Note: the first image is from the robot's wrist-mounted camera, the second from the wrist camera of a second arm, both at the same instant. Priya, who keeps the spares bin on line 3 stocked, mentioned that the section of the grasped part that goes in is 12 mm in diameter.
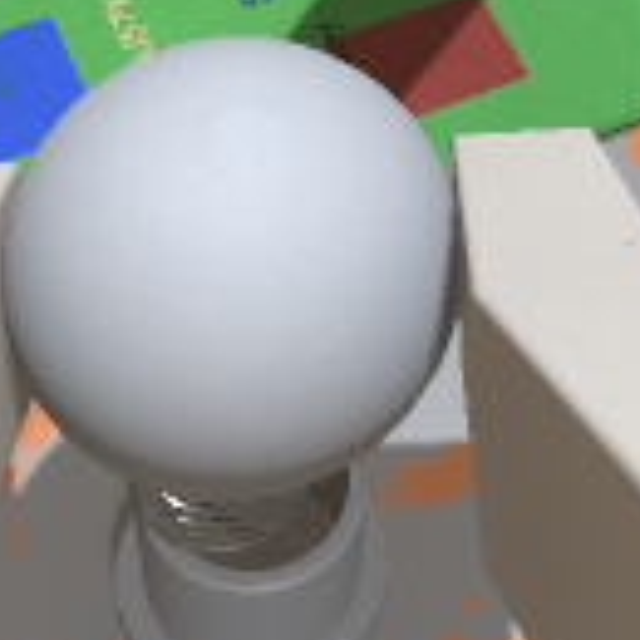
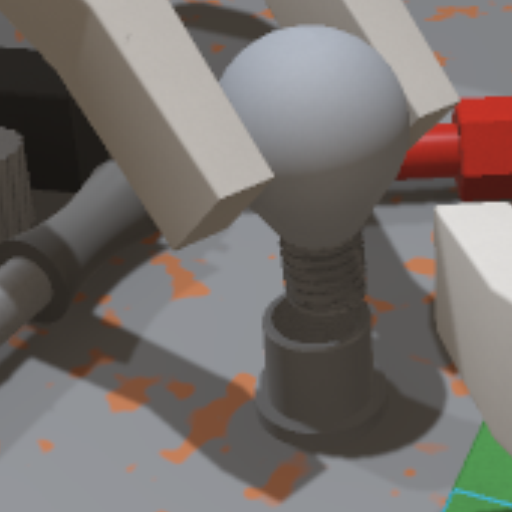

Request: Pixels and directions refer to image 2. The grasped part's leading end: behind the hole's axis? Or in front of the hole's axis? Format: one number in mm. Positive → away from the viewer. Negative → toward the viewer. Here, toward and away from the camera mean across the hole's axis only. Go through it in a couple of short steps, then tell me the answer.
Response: Image 2: lower end at [326, 293], hole at [316, 315]
Image 1: lower end at [217, 475], hole at [255, 482]
Let g be the gap along the axis, d the offset away from image 2's camera, and s the offset to the right in image 2
s ≈ 1.6 mm
In image 2 it looks 3.0 mm out along the axis: 0.8 g + 0.6 d = 3.0
In image 1 it looks 0.5 mm out along the axis: 0.45 g - 0.68 d + 0.58 s = 0.5
Solving: g = 2.2 mm, d = 2.1 mm
Answer: 2.1

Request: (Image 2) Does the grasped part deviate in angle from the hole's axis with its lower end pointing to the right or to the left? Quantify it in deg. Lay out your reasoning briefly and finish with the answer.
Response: Lower end at [326, 293]
30 mm back along its center line: [307, 109]
If it were straight, that would be at [317, 107]
The difference has a component of 10.1 px to the left
At about 7.52 px/mm, that's 10.1 / 7.52 = 1.3 mm
Its rear end leans asin(1.3 / 30) = 2° that way, so its lower end points to the right
Answer: 2 degrees right
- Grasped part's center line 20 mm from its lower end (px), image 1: [230, 328]
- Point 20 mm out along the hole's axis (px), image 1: [258, 333]
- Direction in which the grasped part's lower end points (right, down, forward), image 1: [-0.18, 0.65, 0.74]
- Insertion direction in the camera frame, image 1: [-0.14, 0.67, 0.73]
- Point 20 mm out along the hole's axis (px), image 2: [310, 195]
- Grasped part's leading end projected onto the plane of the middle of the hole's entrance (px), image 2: [327, 305]
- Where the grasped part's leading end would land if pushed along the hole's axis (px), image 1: [217, 490]
